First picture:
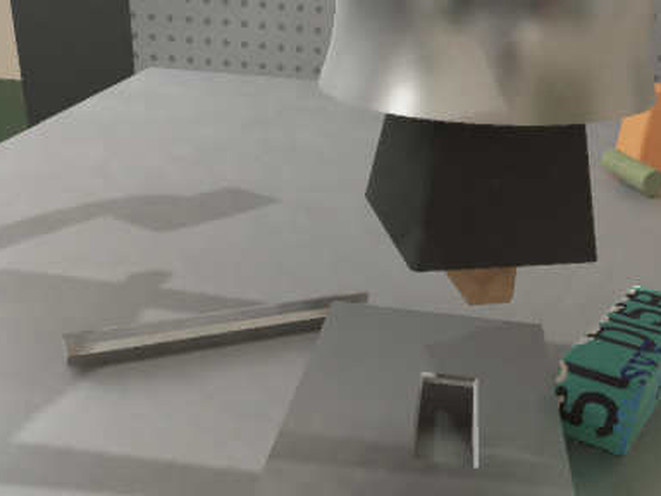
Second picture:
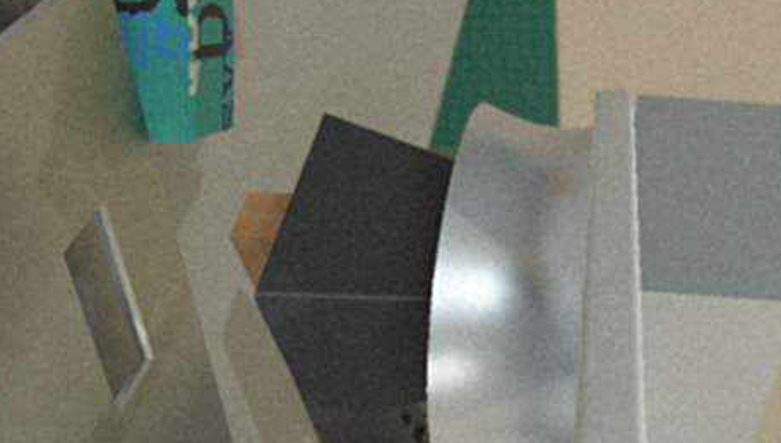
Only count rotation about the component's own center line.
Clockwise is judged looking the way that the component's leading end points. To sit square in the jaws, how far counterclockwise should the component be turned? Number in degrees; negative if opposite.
-17.4
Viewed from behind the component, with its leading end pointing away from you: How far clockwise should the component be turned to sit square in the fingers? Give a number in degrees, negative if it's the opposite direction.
+17.4
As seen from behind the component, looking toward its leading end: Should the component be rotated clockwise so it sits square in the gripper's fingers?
yes
